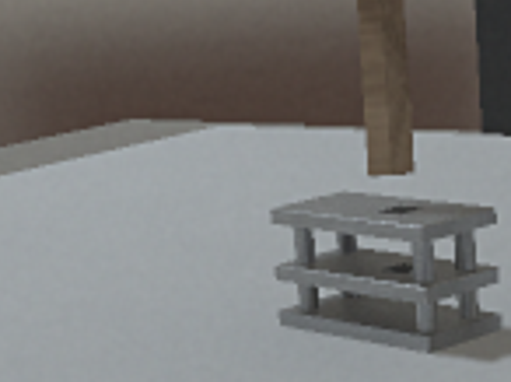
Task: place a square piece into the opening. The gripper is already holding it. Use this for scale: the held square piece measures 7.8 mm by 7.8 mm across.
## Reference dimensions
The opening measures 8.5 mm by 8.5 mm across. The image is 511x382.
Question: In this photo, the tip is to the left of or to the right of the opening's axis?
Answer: Left
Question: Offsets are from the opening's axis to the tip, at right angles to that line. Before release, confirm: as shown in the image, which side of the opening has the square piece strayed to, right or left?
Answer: Left
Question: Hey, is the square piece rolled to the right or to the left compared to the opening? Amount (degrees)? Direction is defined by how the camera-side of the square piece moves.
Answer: Hard to tell from this view: somewhere between 32° left and 18° right. A closer look or another angle would help.
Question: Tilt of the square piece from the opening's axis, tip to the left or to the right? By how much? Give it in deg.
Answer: 0°
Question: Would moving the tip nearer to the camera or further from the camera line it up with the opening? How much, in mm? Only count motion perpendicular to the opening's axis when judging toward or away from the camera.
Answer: Can't tell exactly from this view: somewhere between 14 mm nearer and 6 mm further. I'd look again from closer, or from another side.
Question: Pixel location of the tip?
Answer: [391, 174]
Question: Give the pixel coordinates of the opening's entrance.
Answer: [399, 210]
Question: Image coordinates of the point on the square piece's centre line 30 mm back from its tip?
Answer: [383, 48]
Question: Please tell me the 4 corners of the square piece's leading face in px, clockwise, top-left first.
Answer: [368, 176], [391, 174], [414, 173], [391, 175]
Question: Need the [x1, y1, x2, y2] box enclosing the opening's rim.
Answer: [374, 205, 425, 214]
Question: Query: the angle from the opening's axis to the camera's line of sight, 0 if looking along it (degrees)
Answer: 80°
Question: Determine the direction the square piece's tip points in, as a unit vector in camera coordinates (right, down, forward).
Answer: [0.06, 0.99, 0.11]
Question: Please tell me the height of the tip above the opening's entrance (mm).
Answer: 8 mm
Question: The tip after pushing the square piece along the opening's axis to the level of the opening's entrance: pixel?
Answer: [393, 208]
